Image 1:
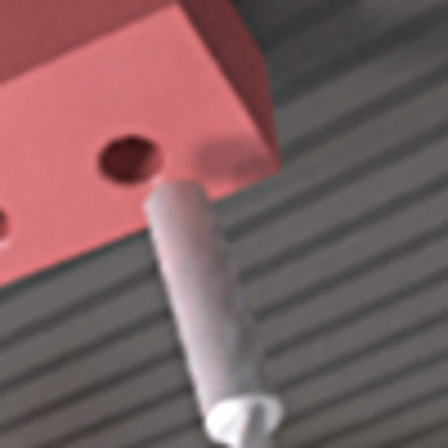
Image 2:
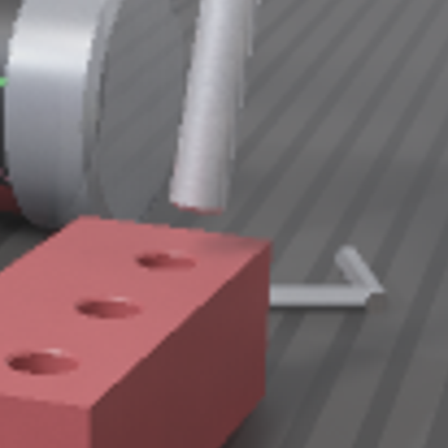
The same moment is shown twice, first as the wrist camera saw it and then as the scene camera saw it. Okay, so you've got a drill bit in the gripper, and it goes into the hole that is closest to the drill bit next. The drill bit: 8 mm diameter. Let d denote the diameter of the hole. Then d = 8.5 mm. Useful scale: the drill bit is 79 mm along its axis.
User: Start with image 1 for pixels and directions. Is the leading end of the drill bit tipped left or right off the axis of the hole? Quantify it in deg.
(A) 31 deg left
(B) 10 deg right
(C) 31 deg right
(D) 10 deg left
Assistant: D
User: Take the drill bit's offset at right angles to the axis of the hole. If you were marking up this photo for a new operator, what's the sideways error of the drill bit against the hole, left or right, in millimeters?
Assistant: Right, 5.3 mm
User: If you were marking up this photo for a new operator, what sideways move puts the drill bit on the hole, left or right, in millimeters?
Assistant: Left, 5.3 mm
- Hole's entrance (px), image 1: (132, 163)
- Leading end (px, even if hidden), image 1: (175, 199)
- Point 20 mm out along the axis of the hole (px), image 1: (134, 276)
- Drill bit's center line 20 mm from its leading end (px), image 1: (213, 317)
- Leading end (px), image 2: (196, 209)
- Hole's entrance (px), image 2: (166, 260)
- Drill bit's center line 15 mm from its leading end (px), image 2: (214, 104)
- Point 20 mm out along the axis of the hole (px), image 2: (171, 121)
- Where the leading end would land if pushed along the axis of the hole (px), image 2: (195, 254)
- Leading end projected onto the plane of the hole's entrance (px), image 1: (173, 163)
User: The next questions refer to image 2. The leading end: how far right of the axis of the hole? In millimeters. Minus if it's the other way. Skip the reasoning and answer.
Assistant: 4.0
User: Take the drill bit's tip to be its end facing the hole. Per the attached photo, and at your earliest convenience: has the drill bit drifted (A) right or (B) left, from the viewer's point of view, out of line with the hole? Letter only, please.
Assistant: A
